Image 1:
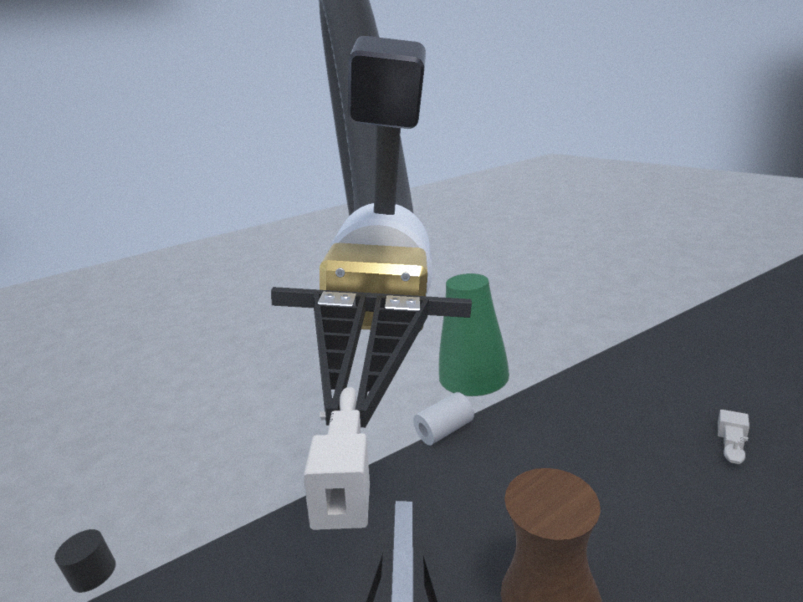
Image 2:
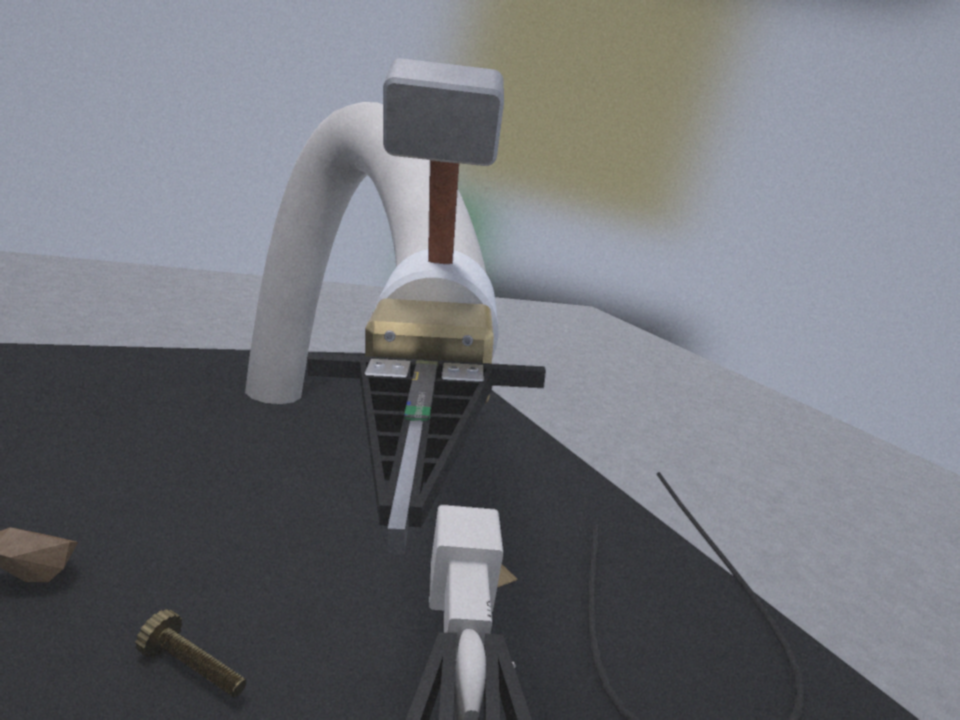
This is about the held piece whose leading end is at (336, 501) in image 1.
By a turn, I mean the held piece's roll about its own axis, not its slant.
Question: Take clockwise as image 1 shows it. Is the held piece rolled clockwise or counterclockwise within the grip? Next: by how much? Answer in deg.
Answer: Counterclockwise, 5°
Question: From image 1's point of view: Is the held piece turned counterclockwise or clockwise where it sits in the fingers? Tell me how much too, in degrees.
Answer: Counterclockwise, 5°
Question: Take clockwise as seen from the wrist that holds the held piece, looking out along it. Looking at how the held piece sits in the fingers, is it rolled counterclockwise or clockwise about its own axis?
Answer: Clockwise
